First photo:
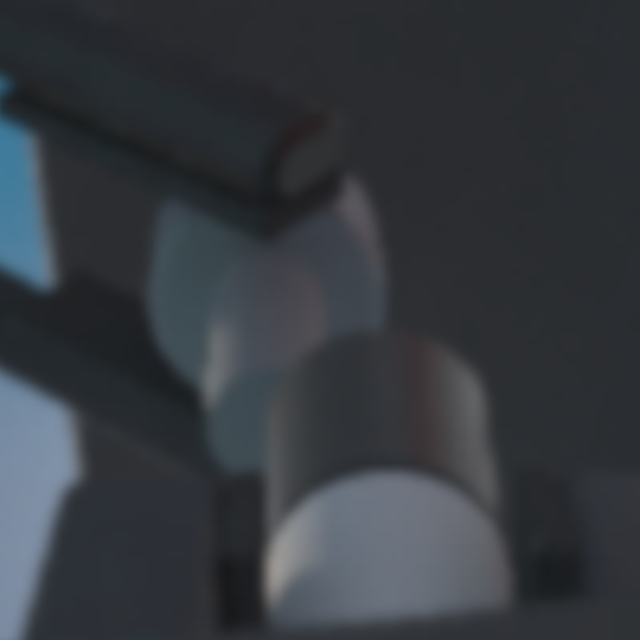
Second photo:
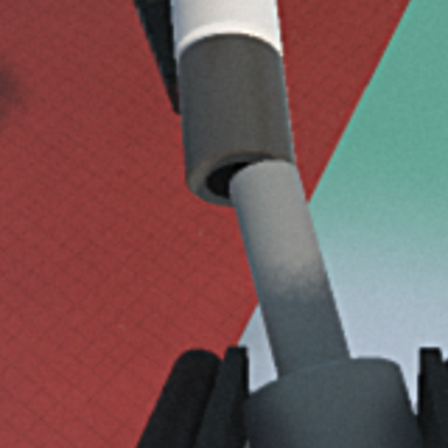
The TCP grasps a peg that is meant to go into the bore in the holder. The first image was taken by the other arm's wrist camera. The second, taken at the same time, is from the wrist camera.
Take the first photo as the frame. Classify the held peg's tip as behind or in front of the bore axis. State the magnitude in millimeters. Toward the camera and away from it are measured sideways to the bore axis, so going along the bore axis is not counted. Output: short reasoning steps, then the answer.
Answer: The first photo: tip at (268, 426), bore at (377, 421)
The second photo: tip at (263, 180), bore at (241, 181)
Let g be the gap along the axis, d the offset away from the first photo's camera, and s the offset to the right in the first photo
s ≈ -7.4 mm
In the first photo it looks 0.2 mm out along the axis: 0.5 g - 0.87 d - 0.04 s = 0.2
In the second photo it looks 0.1 mm out along the axis: 0.87 g + 0.5 s = 0.1
Solving: g = 4.4 mm, d = 2.6 mm
So: 2.6 mm behind

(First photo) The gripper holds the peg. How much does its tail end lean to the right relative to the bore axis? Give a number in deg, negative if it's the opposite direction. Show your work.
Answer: Tip at (268, 426)
30 mm back along its center line: (267, 288)
If it were straight, that would be at (269, 240)
The difference has a component of 4.0 px to the left
At about 12.49 px/mm, that's 4.0 / 12.49 = 0.3 mm
Its tail end leans asin(0.3 / 30) = 1° that way, so its tip points to the right
So: -1

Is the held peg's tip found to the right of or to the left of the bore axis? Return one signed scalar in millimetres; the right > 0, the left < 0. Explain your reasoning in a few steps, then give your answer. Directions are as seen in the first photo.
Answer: Tip at (268, 426), bore at (377, 421)
Gap along the axis ≈ 4.4 mm
Pushed straight in, it lands at (268, 458)
Its miss has a component of 109.7 px to the left
Scale that way ≈ 14.75 px/mm
Offset = 109.7 / 14.75 = 7.4 mm
So: -7.4

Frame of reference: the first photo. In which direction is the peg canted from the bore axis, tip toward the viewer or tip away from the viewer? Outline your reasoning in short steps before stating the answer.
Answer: Tip at (268, 426)
30 mm back along its center line: (267, 288)
If it were straight, that would be at (269, 240)
The difference has a component of 46.1 px away from the viewer
At about 11.18 px/mm, that's 46.1 / 11.18 = 4.1 mm
Its tail end leans asin(4.1 / 30) = 8° that way, so its tip points toward the viewer
So: toward
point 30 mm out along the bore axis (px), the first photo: (363, 231)
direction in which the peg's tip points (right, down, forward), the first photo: [-0.04, 0.46, -0.89]
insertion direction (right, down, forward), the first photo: [-0.04, 0.58, -0.82]
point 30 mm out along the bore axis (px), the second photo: (264, 401)
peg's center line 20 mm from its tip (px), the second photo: (304, 331)
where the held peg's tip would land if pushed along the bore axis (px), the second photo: (260, 149)
